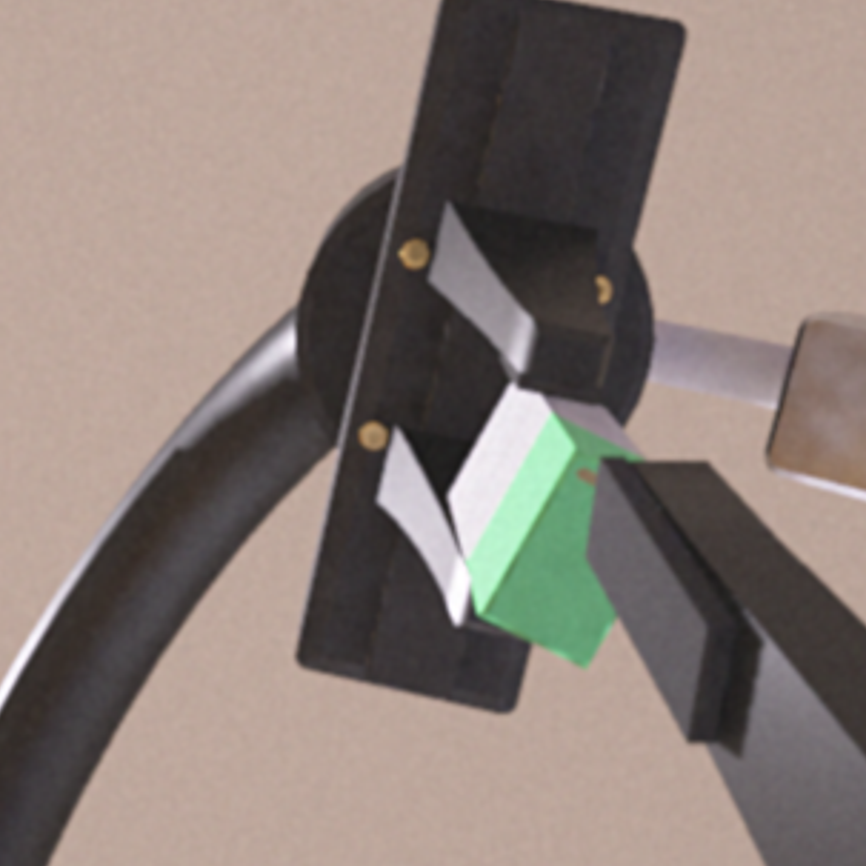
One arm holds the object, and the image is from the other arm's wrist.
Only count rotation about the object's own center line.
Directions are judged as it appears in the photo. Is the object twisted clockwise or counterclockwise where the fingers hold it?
clockwise

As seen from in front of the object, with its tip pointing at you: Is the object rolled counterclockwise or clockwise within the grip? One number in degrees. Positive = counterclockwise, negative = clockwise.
-15

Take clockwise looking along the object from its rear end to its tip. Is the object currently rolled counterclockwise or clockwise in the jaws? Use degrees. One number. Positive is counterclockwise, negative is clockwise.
15

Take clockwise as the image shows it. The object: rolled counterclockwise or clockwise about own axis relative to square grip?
clockwise
